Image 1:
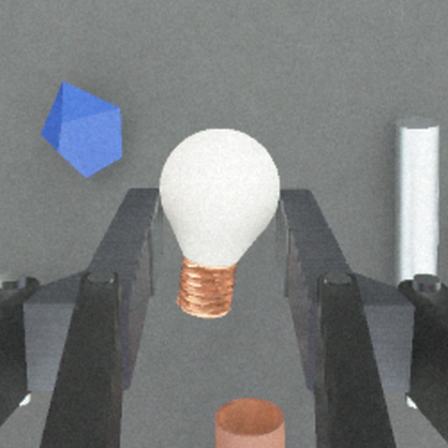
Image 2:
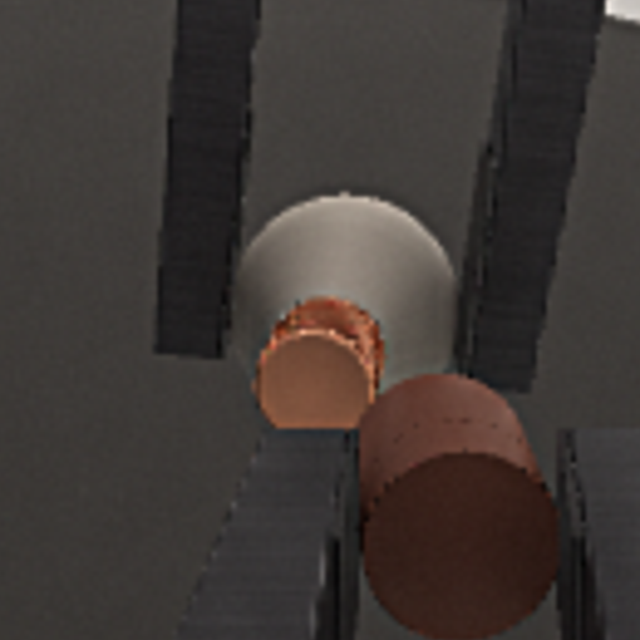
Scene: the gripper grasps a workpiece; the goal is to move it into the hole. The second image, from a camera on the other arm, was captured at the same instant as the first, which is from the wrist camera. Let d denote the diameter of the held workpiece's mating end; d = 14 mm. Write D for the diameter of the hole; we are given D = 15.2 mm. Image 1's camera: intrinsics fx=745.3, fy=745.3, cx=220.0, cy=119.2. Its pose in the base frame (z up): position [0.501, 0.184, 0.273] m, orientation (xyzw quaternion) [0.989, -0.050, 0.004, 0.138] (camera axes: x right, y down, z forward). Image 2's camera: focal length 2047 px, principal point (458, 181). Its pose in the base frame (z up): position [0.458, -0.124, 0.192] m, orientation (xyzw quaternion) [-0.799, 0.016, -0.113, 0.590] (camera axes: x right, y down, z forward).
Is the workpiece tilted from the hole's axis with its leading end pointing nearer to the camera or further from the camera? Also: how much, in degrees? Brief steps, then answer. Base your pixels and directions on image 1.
Leading end at (203, 305)
30 mm back along its center line: (219, 193)
If it were straight, that would be at (200, 190)
The difference has a component of 1.8 px nearer to the camera
At about 1.05 px/mm, that's 1.8 / 1.05 = 1.7 mm
Its rear end leans asin(1.7 / 30) = 3° that way, so its leading end points further from the camera
Answer: further, 3°
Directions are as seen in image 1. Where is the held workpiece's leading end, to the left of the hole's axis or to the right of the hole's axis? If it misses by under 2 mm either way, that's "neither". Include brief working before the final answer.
Leading end at (203, 305), hole at (249, 416)
Gap along the axis ≈ 29.3 mm
Pushed straight in, it lands at (206, 412)
Its miss has a component of 42.6 px to the left
Scale that way ≈ 3.87 px/mm
Offset = 42.6 / 3.87 = 11.0 mm
Answer: left
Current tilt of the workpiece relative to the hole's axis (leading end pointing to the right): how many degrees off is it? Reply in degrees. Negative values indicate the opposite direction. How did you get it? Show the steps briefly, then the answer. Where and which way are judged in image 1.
Leading end at (203, 305)
30 mm back along its center line: (219, 193)
If it were straight, that would be at (200, 190)
The difference has a component of 18.8 px to the right
At about 4.06 px/mm, that's 18.8 / 4.06 = 4.6 mm
Its rear end leans asin(4.6 / 30) = 9° that way, so its leading end points to the left
Answer: -9
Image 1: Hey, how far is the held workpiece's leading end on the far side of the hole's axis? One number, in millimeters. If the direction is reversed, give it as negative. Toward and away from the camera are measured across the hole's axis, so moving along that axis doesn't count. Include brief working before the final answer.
Image 1: leading end at (203, 305), hole at (249, 416)
Image 2: leading end at (313, 388), hole at (437, 460)
Let g be the gap along the axis, d the offset away from image 1's camera, and s the offset to the right in image 1
s ≈ -11.0 mm
In image 1 it looks 26.2 mm out along the axis: 0.86 g + 0.52 d + 0.02 s = 26.2
In image 2 it looks 11.6 mm out along the axis: 0.33 g - 0.87 d - 0.38 s = 11.6
Solving: g = 29.2 mm, d = 2.5 mm
Answer: 2.5
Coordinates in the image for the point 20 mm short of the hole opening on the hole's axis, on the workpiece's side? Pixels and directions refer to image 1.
(248, 343)
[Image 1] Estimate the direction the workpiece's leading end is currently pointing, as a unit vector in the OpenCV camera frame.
[-0.13, 0.97, 0.22]
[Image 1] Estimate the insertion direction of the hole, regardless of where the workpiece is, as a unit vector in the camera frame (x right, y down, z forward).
[0.02, 0.99, 0.16]
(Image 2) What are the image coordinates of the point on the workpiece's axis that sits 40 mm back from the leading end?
(351, 291)
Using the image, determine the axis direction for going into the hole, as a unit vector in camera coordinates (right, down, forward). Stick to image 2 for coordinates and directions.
[0.10, 0.18, -0.98]
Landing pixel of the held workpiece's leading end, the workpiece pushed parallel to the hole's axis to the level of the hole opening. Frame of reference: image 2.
(323, 473)
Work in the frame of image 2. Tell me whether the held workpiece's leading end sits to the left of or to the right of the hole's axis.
left
